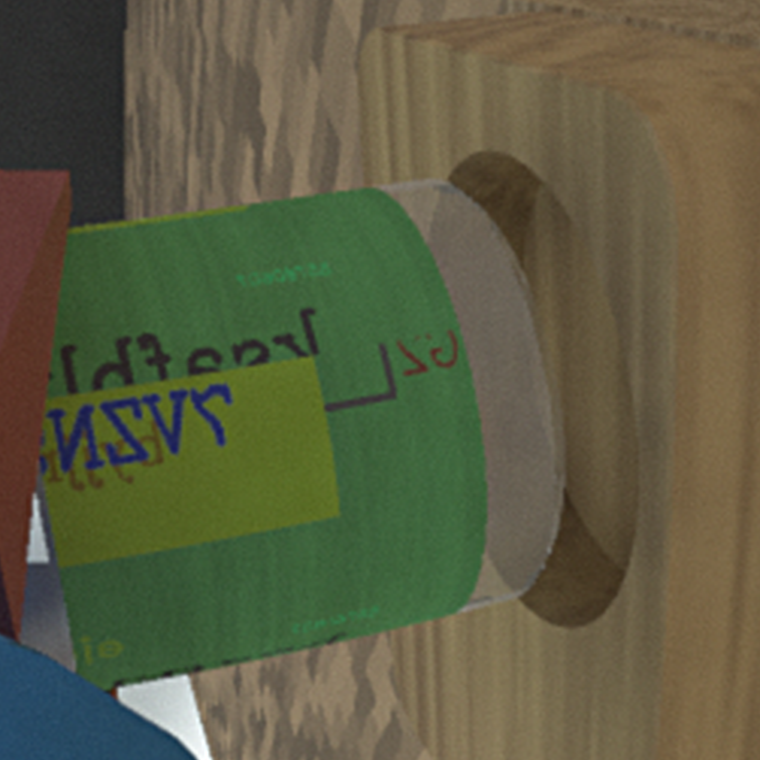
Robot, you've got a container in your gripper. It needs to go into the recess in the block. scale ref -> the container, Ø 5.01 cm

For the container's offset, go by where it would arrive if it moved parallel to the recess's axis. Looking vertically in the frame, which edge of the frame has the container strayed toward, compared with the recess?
The top edge
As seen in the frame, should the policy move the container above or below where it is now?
Below
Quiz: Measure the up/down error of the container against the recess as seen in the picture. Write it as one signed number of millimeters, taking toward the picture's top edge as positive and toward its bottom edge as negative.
+1.6 mm
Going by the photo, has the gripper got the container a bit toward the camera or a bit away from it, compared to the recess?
A bit toward the camera, 5.5 mm.
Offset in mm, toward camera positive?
5.5 mm
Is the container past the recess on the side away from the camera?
No
